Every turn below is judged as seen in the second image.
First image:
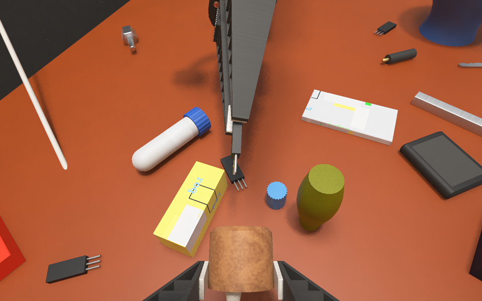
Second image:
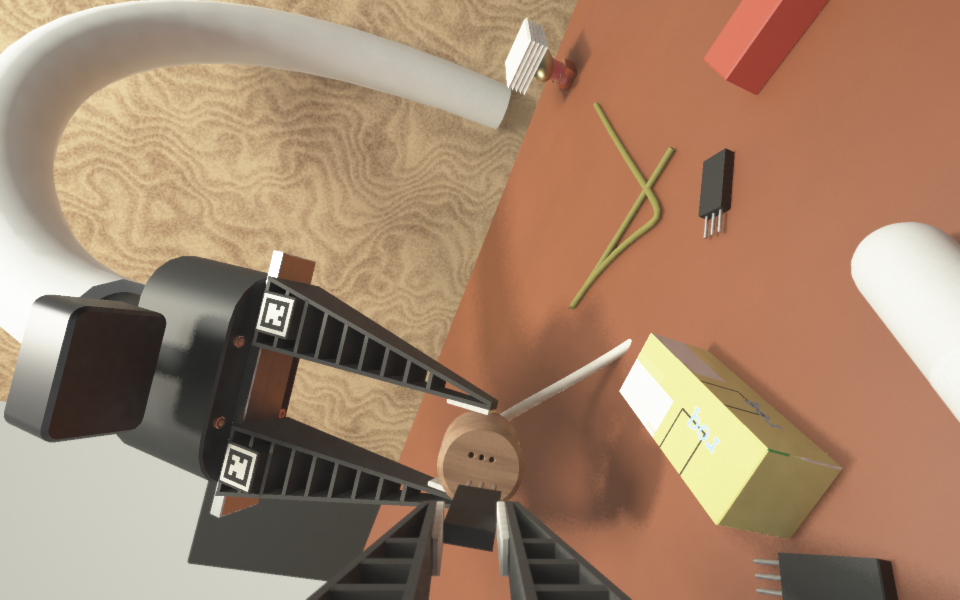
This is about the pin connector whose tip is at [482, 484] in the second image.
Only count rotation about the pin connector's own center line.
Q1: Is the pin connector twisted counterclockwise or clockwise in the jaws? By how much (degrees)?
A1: 6.8 deg clockwise
